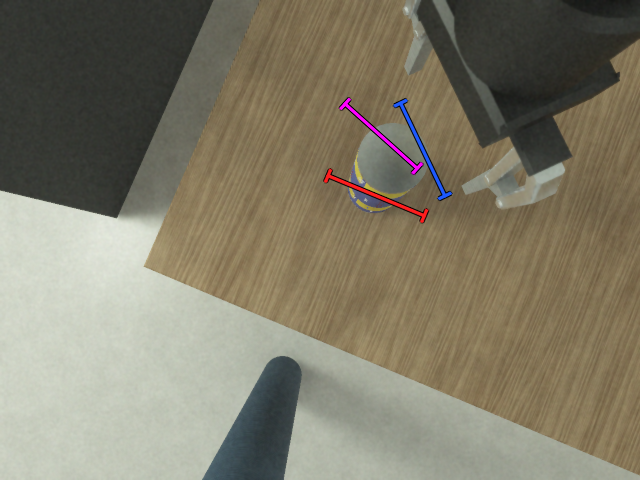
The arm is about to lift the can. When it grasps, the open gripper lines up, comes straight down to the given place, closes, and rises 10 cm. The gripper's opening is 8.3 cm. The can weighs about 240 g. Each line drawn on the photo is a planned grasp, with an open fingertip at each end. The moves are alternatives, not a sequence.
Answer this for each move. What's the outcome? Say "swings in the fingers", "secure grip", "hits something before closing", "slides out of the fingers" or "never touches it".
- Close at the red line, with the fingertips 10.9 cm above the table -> slides out of the fingers
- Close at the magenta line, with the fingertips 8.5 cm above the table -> hits something before closing
